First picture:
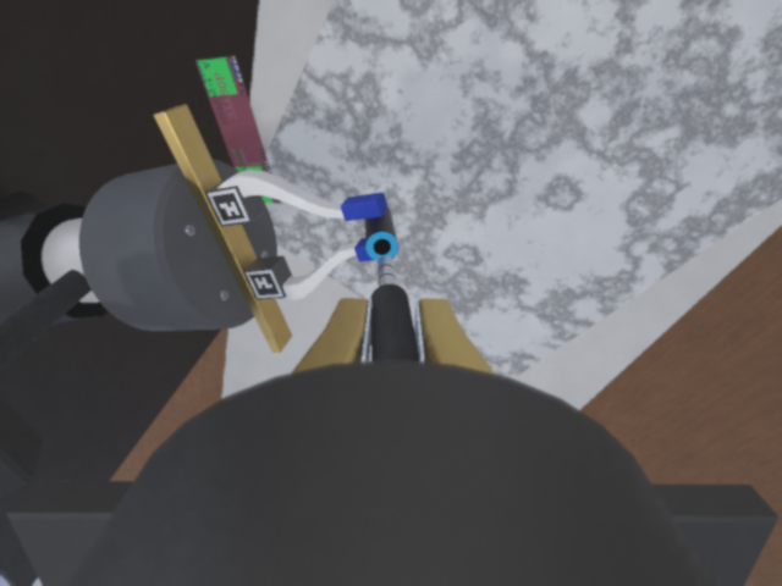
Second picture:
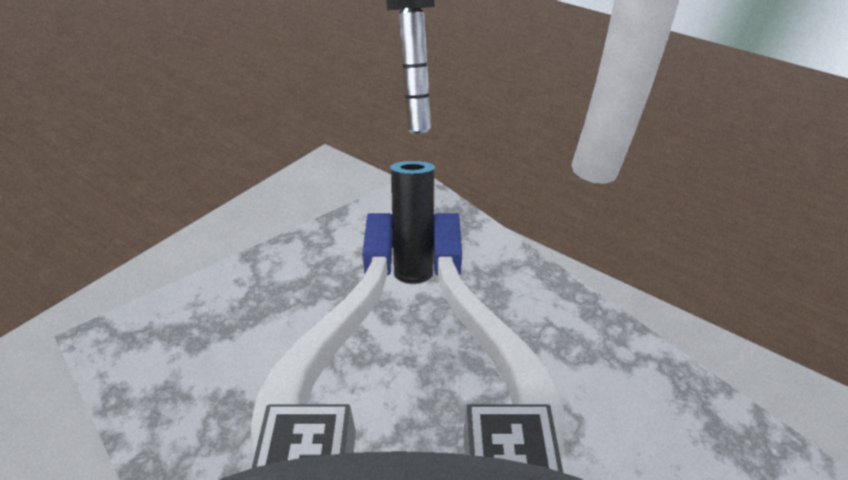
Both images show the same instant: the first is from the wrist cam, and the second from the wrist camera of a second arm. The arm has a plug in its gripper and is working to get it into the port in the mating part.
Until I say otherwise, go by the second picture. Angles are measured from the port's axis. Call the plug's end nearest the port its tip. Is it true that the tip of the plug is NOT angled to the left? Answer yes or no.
yes
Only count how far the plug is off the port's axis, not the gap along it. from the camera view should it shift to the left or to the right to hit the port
to the left
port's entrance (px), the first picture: (382, 246)
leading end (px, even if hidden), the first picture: (385, 262)
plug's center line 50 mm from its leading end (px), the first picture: (393, 336)
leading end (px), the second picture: (419, 131)
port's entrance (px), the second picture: (412, 167)
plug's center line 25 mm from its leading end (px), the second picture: (412, 30)
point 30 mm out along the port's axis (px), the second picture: (411, 50)
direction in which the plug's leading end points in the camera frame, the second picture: [0.07, 0.91, 0.40]
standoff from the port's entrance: 10 mm
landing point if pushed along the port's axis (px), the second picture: (419, 167)
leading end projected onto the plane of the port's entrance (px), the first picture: (383, 251)
